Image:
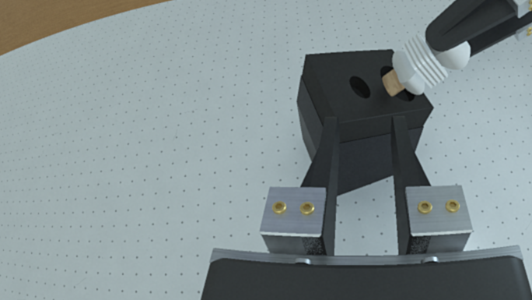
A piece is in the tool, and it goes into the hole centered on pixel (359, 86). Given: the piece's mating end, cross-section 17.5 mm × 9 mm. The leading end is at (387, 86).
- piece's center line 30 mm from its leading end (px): (427, 58)
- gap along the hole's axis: 4.2 mm
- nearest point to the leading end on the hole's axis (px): (361, 81)
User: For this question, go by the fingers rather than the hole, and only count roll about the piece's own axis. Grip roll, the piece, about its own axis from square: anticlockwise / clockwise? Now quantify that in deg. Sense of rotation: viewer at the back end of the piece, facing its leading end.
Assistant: clockwise, 30°
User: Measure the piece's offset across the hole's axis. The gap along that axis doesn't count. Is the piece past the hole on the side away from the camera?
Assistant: Yes
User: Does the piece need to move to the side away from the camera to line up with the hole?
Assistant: No
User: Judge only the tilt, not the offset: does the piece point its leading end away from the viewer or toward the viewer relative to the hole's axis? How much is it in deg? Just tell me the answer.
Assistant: toward, 21°
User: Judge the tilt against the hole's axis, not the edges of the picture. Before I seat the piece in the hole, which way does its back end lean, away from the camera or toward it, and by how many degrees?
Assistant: Away from the camera, by 21 degrees.
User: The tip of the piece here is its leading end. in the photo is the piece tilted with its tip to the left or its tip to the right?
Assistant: left
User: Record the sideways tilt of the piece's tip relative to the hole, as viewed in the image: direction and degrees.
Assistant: Left, 31°
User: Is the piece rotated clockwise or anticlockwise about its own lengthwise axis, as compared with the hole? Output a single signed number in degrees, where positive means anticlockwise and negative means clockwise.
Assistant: -17
